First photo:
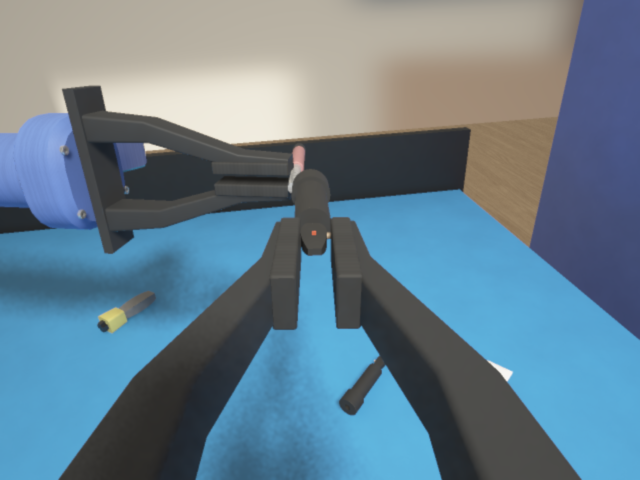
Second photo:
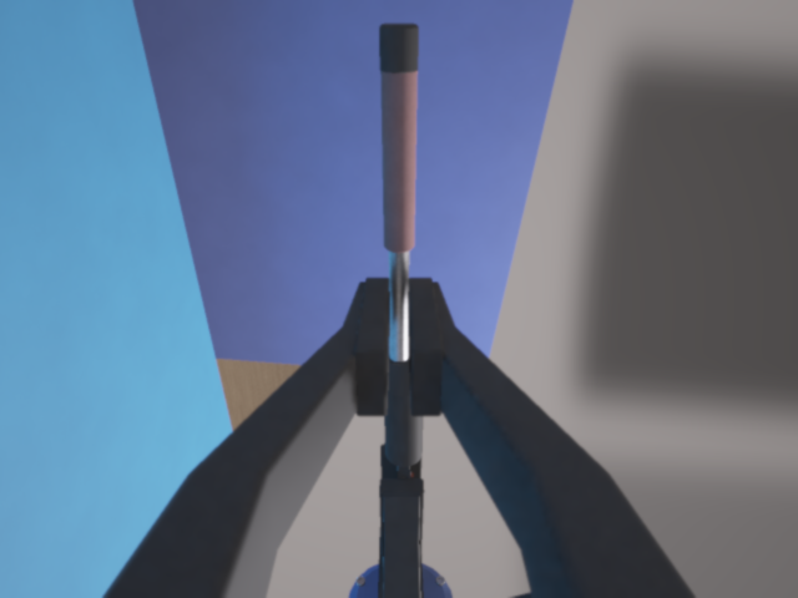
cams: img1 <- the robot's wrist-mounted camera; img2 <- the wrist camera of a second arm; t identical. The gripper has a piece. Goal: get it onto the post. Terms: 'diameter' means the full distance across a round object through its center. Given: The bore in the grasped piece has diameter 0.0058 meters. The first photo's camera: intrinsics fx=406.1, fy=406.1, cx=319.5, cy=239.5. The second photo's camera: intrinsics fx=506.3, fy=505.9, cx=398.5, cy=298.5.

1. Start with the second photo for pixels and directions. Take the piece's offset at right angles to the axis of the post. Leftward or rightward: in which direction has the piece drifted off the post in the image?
Rightward
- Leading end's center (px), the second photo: (403, 346)
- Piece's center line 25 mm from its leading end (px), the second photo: (403, 403)
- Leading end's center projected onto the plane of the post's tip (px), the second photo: (403, 339)
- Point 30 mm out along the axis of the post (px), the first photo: (290, 209)
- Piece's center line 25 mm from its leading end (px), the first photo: (311, 204)
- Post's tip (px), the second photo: (398, 355)
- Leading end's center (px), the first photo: (310, 186)
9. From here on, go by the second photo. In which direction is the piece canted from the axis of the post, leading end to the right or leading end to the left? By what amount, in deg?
0 deg
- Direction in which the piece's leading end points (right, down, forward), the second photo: [-0.01, -0.83, -0.55]
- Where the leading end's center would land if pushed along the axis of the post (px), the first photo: (310, 185)
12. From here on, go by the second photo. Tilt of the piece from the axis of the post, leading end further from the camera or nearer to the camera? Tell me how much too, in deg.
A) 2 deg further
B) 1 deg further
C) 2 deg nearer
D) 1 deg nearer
C
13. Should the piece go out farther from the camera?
No
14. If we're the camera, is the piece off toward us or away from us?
away from us
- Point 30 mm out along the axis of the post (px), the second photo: (398, 427)
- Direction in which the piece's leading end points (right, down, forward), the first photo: [-0.04, -0.41, 0.91]
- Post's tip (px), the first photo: (293, 188)
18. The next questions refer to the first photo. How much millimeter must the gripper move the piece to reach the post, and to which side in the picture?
8 mm to the left
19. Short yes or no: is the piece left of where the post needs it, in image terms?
No
